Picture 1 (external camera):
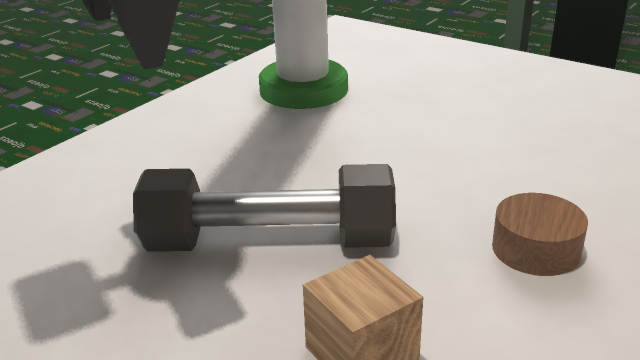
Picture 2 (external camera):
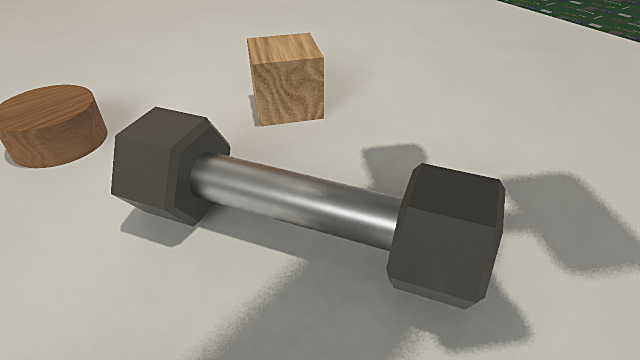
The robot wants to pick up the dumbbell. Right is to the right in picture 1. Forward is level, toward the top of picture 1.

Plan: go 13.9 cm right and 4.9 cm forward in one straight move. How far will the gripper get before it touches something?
All the way
